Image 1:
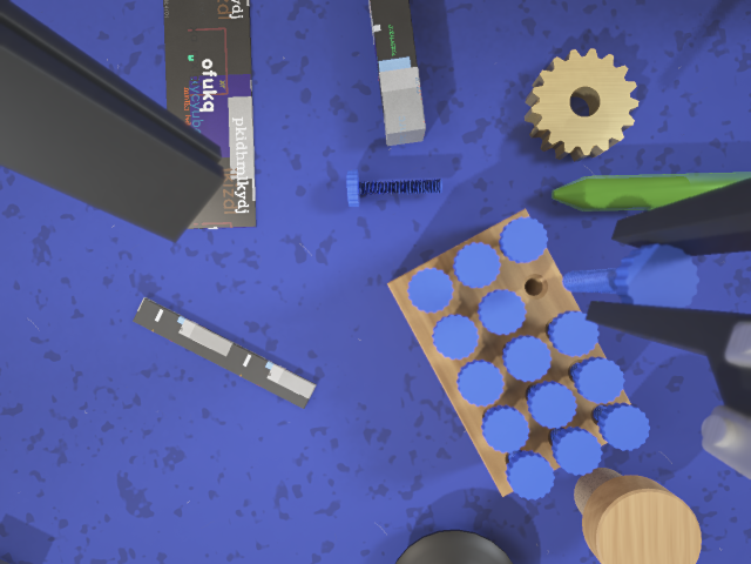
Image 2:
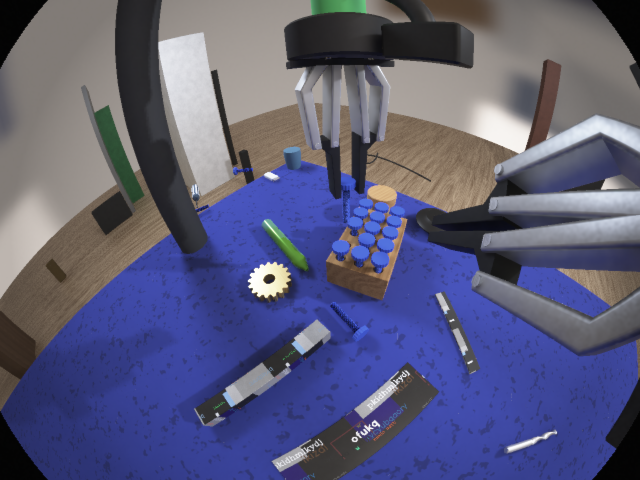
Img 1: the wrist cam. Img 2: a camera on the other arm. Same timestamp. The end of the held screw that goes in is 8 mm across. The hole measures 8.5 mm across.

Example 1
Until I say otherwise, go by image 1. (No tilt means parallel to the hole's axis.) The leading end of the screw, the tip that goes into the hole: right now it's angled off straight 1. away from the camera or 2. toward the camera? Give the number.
2

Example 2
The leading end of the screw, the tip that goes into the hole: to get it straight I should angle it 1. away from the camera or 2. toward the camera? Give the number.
1

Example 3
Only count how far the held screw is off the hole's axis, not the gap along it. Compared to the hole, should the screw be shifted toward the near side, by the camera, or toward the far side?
Toward the near side, 1.6 mm.

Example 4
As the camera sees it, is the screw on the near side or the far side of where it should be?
the far side

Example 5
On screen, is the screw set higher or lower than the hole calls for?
higher

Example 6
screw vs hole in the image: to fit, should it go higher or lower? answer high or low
low

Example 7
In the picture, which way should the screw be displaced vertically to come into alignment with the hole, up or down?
Down
